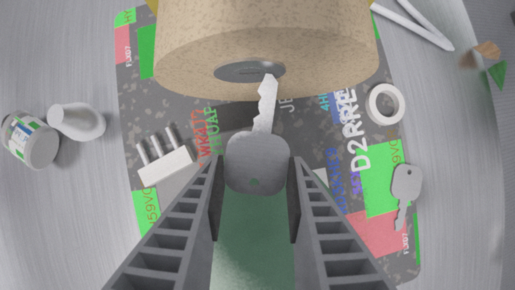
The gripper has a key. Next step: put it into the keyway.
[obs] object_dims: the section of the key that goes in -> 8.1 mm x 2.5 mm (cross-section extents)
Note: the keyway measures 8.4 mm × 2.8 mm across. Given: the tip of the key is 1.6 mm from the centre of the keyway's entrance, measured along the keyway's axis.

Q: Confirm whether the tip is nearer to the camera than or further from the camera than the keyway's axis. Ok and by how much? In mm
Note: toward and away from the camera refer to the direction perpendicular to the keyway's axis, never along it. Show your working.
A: Tip at x=268, y=74, keyway at x=249, y=73
Gap along the axis ≈ 1.6 mm
Pushed straight in, it lands at x=268, y=70
Its miss has a component of 2.0 px nearer to the camera
Scale that way ≈ 0.76 px/mm
Offset = 2.0 / 0.76 = 2.6 mm
Answer: 2.6 mm nearer
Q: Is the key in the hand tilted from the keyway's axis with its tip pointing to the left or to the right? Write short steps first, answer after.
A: Tip at x=268, y=74
30 mm back along its center line: x=258, y=147
If it were straight, that would be at x=272, y=149
The difference has a component of 13.8 px to the left
At about 2.53 px/mm, that's 13.8 / 2.53 = 5.5 mm
Its back end leans asin(5.5 / 30) = 11° that way, so its tip points to the right
Answer: right
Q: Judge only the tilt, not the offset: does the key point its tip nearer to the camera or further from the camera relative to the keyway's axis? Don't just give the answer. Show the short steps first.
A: If it were straight, the key would be seen about 73° from end-on
It's seen about 83° from end-on
Its back end leans 83 - 73 = 10° further from the camera, so its tip points nearer to the camera
Answer: nearer
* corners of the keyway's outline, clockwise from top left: x=239, y=72, x=259, y=71, x=259, y=73, x=239, y=74
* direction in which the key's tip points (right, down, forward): [0.14, -0.98, -0.13]
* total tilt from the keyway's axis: 15 degrees
